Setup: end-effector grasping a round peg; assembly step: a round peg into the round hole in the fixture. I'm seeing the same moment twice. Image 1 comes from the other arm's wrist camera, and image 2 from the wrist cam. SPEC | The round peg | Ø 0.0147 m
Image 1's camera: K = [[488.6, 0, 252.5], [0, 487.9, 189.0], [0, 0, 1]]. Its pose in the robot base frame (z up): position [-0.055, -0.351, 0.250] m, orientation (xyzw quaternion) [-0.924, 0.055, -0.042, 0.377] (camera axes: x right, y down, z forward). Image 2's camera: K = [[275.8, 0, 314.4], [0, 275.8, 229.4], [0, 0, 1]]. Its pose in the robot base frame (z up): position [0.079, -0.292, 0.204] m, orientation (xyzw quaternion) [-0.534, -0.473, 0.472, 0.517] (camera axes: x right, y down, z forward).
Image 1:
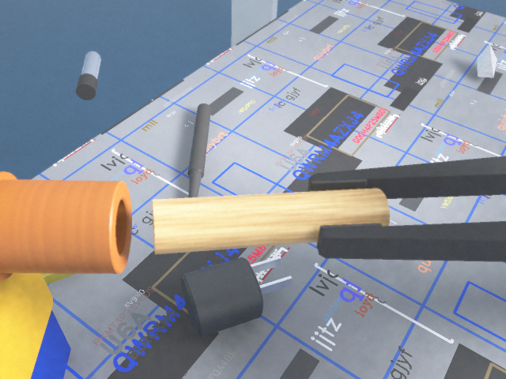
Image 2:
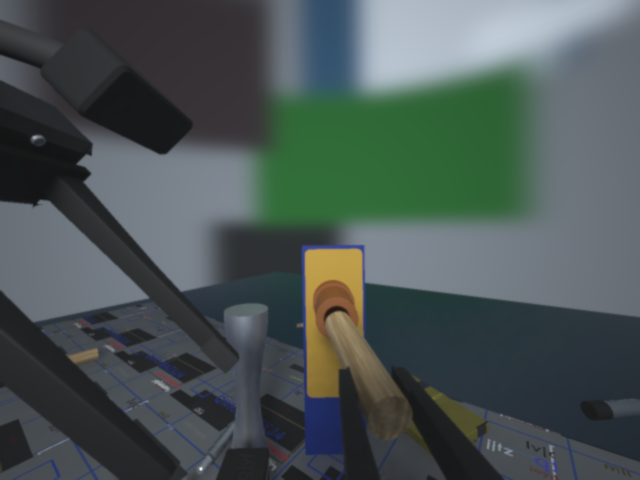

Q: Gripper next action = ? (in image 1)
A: Tilt the round peg's tail end 4° down in the image and 11° toward the camera, pivoting on its tip. Then push it straight in.
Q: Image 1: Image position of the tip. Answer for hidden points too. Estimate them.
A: (153, 226)
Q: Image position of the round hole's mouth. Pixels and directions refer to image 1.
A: (122, 227)
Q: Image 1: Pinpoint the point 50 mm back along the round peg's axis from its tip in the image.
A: (329, 215)
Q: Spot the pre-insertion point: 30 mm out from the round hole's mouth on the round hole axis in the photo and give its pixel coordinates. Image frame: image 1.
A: (235, 228)
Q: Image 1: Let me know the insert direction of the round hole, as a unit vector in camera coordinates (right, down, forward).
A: [-1.00, -0.01, -0.04]
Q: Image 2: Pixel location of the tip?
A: (338, 324)
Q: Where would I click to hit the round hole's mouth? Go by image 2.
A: (336, 319)
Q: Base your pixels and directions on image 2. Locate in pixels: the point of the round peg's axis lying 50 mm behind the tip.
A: (372, 385)
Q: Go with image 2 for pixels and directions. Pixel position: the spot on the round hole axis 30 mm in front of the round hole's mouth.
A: (341, 341)
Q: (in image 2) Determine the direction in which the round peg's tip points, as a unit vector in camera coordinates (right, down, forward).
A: [-0.17, -0.11, 0.98]
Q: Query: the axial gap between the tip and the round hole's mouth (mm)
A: 8.2 mm
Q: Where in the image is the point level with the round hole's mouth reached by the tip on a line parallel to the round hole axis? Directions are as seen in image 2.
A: (337, 319)
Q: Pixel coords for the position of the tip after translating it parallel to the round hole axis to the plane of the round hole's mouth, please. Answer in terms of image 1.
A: (122, 226)
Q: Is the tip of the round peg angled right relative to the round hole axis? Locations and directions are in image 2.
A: No
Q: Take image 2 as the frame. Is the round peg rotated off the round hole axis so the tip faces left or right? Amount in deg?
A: Left, 9°
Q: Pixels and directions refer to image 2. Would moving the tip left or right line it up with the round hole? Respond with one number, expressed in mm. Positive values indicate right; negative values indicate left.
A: -0.1
